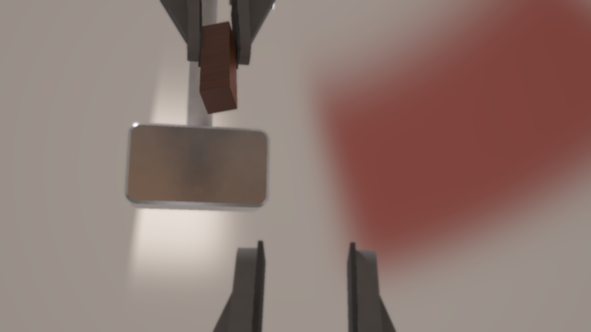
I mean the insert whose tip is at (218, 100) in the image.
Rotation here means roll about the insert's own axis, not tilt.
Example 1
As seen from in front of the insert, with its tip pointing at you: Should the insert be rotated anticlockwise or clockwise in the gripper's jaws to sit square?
clockwise
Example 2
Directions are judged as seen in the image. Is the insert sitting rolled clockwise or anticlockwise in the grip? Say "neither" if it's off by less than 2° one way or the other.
anticlockwise
